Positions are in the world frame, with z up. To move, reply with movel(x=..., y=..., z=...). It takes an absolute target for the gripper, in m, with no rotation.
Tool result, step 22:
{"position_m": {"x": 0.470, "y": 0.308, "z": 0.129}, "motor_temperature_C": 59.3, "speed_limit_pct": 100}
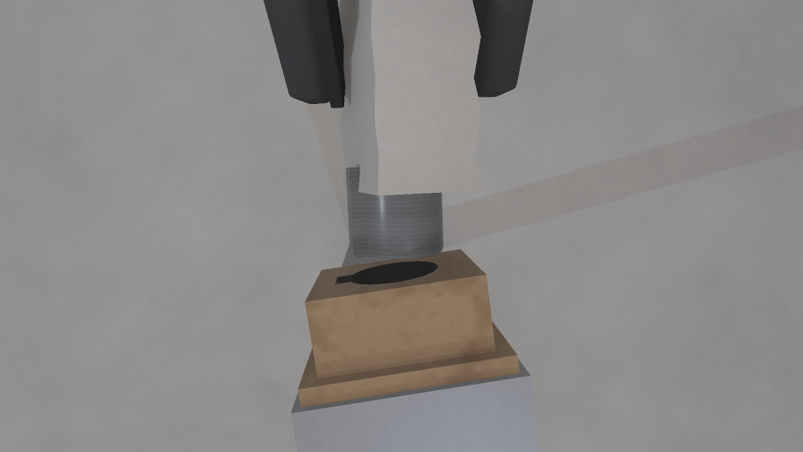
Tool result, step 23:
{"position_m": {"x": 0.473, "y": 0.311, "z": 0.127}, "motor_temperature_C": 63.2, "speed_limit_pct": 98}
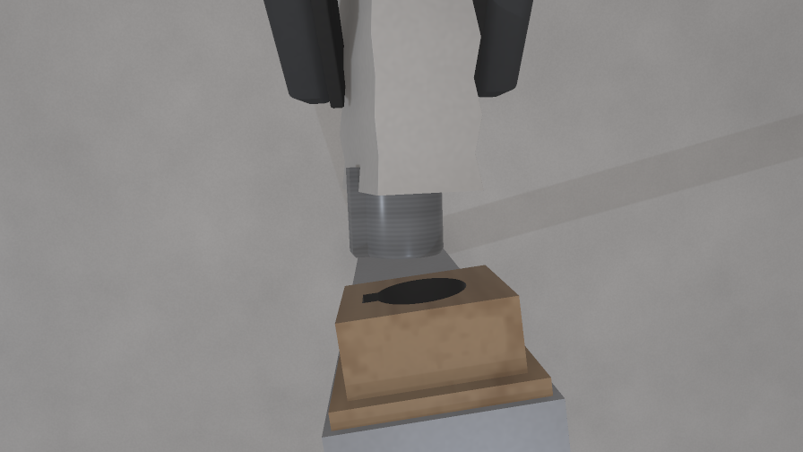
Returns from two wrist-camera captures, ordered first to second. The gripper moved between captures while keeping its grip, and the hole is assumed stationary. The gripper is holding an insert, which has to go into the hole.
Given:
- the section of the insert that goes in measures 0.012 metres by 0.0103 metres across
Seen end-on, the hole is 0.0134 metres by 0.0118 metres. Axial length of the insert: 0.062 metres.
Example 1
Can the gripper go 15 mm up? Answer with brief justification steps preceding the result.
Now at {"x": 0.473, "y": 0.311, "z": 0.127}
Move by {"x": 0.000, "y": 0.000, "z": 0.015}
x: 0.473 + 0.000 = 0.473
y: 0.311 + 0.000 = 0.311
z: 0.127 + 0.015 = 0.142
Answer: movel(x=0.473, y=0.311, z=0.142)
